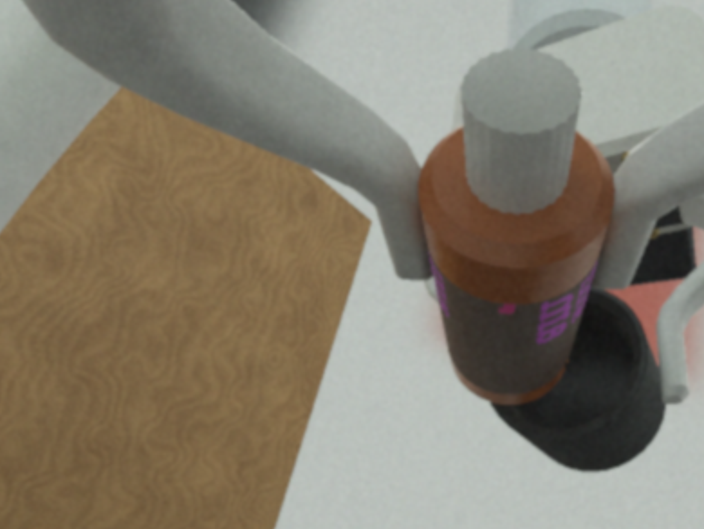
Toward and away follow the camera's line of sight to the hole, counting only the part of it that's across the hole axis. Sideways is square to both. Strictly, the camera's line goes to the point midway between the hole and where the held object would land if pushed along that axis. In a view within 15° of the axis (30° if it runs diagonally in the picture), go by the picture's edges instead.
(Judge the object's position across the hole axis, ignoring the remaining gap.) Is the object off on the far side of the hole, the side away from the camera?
Yes
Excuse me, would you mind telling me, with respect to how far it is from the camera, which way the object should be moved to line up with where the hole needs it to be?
Nearer the camera
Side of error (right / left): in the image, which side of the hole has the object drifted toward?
Left
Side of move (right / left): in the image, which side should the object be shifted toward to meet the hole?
Right
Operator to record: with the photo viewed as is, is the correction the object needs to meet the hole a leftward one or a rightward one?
Rightward
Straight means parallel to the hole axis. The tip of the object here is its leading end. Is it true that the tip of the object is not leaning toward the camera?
Yes
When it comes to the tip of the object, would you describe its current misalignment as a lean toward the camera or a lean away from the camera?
Away
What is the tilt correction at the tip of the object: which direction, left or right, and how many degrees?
Right, 18°
